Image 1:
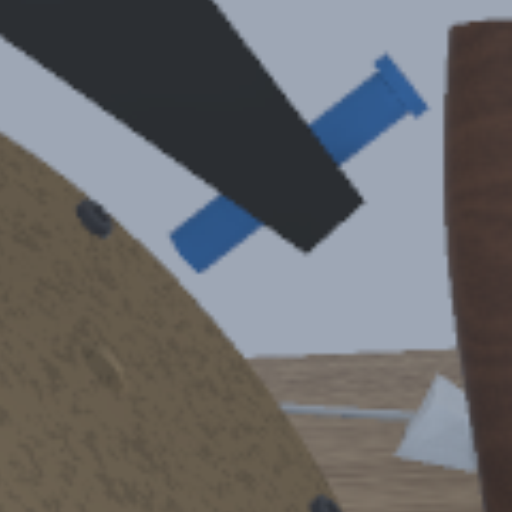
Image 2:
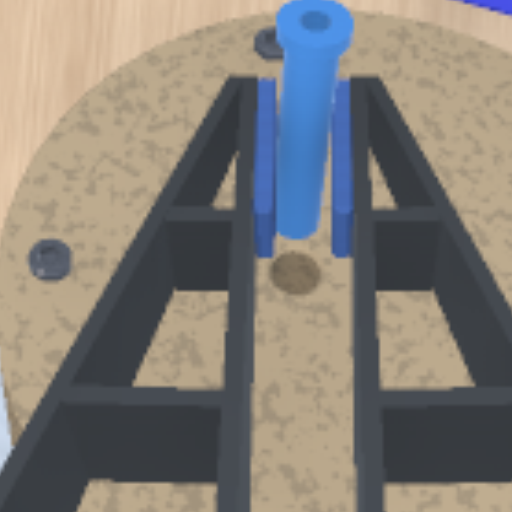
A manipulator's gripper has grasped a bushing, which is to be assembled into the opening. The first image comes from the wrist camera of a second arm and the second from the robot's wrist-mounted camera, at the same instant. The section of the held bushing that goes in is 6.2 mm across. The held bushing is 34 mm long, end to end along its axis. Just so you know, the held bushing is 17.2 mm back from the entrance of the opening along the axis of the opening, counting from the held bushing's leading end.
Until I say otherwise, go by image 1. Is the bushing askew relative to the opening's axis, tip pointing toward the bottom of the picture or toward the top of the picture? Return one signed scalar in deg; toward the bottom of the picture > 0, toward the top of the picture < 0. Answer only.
-3
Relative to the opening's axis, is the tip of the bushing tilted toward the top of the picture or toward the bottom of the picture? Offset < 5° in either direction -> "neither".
neither
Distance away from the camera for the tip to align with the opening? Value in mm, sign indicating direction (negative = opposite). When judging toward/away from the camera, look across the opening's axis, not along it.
-1.1
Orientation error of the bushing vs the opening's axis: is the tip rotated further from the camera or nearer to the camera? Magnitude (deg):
7° nearer
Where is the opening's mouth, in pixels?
(105,367)
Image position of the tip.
(185,253)
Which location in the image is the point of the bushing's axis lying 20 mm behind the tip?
(316,151)
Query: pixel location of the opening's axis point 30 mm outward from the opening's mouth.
(283,212)
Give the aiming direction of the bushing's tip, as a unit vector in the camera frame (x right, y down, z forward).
[-0.78, 0.60, 0.17]
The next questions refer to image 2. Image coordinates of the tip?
(295,220)
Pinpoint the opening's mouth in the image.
(296,270)
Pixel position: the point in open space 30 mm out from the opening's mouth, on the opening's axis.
(332,142)
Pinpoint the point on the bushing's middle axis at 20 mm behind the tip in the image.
(306,110)
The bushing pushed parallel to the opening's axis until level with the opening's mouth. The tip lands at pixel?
(277,288)
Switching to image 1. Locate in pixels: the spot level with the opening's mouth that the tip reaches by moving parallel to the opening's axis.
(87,340)
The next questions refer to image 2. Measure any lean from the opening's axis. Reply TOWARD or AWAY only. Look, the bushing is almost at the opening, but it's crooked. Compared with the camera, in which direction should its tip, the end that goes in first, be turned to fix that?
AWAY
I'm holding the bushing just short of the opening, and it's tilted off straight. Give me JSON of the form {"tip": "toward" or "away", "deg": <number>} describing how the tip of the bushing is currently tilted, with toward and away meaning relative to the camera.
{"tip": "toward", "deg": 5}
